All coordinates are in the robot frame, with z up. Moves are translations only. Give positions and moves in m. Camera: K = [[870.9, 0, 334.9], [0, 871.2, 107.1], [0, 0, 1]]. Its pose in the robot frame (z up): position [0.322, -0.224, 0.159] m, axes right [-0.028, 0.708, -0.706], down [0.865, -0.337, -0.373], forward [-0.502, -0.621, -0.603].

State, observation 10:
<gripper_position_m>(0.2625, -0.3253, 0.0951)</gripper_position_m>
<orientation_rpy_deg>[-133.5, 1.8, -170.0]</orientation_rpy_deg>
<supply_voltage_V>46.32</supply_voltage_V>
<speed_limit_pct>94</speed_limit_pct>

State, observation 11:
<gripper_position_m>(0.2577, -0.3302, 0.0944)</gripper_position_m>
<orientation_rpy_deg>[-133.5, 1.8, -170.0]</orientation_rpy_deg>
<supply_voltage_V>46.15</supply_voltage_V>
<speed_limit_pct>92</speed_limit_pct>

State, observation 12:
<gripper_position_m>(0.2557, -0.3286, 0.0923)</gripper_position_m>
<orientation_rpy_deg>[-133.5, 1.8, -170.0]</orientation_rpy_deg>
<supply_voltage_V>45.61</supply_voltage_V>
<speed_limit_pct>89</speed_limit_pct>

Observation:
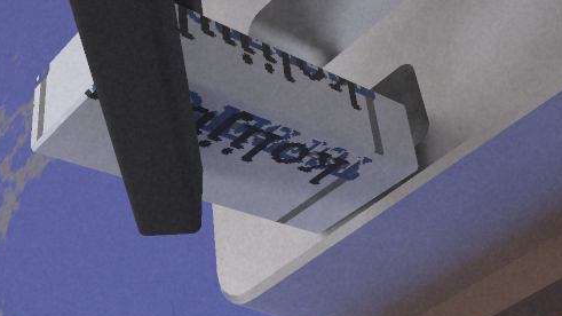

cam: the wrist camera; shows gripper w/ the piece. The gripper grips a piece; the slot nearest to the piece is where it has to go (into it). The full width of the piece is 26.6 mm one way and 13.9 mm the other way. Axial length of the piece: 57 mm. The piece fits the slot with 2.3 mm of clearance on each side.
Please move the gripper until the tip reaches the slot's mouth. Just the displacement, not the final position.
(-0.0076, -0.0015, -0.0011)
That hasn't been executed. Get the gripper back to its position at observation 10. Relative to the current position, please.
(0.0068, 0.0033, 0.0028)
